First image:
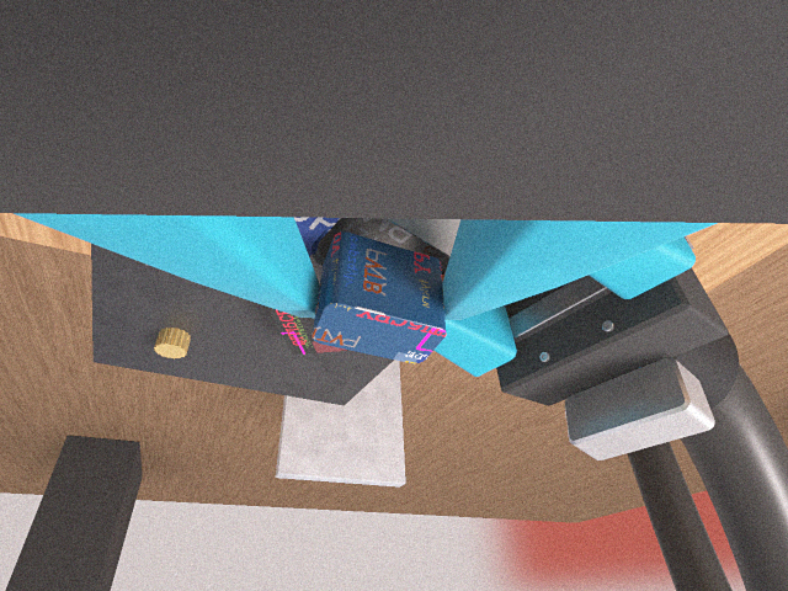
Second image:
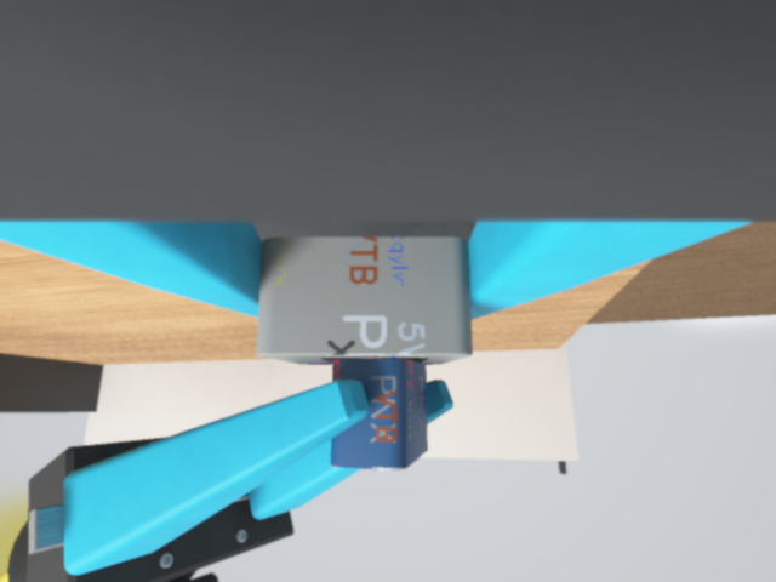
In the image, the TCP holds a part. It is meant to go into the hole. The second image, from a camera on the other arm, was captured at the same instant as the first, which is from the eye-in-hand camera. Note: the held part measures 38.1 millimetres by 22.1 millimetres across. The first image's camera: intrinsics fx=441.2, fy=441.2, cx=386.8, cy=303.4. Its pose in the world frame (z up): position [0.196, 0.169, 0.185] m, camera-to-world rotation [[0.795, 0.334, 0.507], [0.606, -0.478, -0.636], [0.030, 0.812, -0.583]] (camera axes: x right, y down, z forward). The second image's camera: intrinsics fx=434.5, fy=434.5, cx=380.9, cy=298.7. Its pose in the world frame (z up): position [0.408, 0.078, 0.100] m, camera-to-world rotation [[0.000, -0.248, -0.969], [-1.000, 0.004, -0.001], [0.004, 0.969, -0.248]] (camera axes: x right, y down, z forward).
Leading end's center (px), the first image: [381, 266]
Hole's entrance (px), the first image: [385, 261]
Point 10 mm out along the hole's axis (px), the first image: [384, 283]
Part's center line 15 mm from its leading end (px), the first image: [379, 299]
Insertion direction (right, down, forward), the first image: [0.02, -0.79, 0.62]
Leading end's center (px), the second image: [383, 361]
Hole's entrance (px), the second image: [375, 360]
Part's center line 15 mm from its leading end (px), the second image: [383, 409]
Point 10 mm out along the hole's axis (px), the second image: [375, 392]
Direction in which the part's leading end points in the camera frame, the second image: [0.00, -0.98, 0.18]
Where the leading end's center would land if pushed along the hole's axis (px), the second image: [383, 360]
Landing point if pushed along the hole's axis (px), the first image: [381, 265]
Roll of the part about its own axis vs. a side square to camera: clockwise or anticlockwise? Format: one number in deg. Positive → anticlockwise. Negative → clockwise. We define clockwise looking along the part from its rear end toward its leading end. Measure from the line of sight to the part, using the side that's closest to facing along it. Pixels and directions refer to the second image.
16
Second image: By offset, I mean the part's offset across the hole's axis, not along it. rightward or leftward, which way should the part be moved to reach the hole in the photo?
leftward
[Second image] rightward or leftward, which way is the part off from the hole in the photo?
rightward
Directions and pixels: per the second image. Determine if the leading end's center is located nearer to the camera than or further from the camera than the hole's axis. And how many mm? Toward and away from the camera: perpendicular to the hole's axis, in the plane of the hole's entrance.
0 mm
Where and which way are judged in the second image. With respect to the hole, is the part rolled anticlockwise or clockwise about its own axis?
Anticlockwise
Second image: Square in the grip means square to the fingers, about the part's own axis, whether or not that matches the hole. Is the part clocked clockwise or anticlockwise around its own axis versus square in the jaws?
Clockwise
